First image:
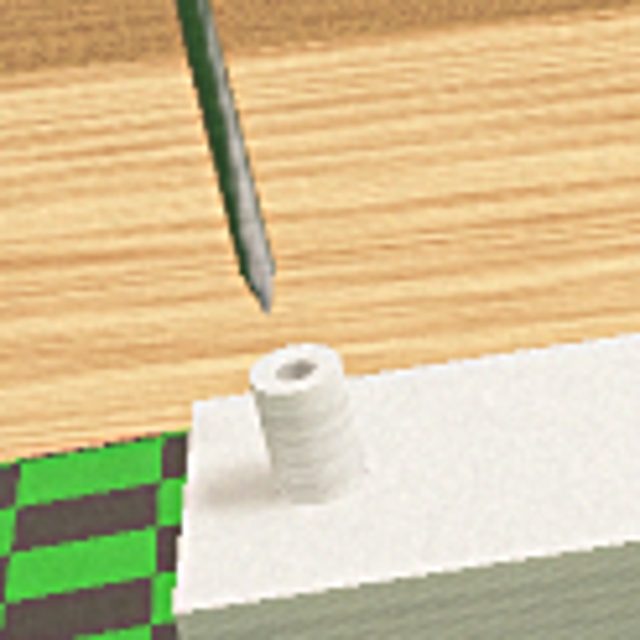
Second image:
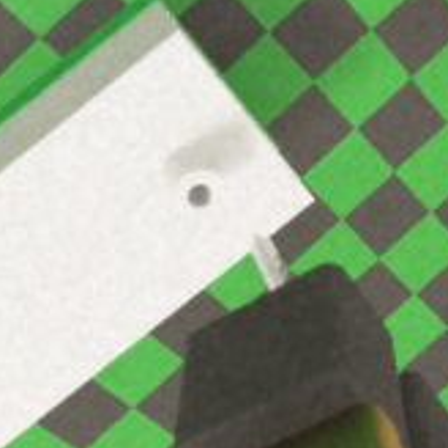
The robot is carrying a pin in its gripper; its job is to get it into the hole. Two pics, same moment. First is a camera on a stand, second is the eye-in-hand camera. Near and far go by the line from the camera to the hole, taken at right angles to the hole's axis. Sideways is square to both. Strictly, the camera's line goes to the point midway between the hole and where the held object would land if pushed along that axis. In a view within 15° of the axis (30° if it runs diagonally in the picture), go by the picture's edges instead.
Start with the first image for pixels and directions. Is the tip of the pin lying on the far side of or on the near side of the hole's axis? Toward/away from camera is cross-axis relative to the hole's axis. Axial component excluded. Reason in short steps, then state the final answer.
The first image: tip at (268, 314), hole at (294, 368)
The second image: tip at (255, 234), hole at (200, 196)
Let g be the gap along the axis, d the offset away from the first image's camera, and s the offset to the right in the first image
s ≈ -0.9 mm
In the first image it looks 4.4 mm out along the axis: 0.87 g + 0.49 d = 4.4
In the second image it looks 6.9 mm out along the axis: 0.38 g + 0.84 d + 0.39 s = 6.9
Solving: g = 0.3 mm, d = 8.5 mm
So: Far side
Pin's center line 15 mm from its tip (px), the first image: (226, 140)
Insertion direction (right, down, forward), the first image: [0.09, 0.83, 0.55]
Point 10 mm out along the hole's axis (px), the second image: (213, 228)
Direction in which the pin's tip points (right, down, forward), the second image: [-0.17, -0.26, 0.95]
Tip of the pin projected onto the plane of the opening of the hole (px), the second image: (255, 233)
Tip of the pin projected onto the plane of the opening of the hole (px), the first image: (268, 316)
